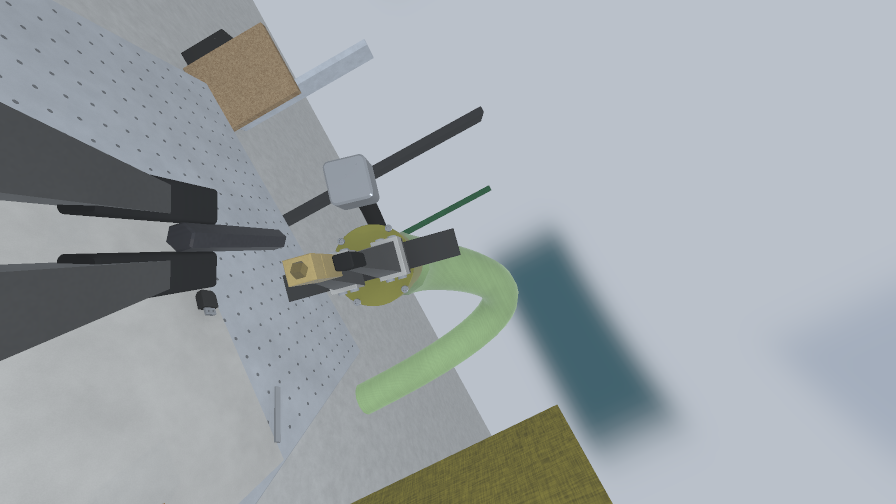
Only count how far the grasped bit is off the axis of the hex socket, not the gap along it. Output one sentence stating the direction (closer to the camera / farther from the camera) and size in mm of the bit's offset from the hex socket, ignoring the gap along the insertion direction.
The bit is 0.8 mm farther from the camera.
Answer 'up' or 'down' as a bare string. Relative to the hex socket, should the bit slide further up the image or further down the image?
down
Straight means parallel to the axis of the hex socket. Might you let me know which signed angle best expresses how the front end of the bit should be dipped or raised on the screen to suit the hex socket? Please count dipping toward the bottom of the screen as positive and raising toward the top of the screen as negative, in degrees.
+2.9°
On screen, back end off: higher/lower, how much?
Lower, 2.9°
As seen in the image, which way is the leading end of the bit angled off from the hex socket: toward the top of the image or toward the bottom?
top
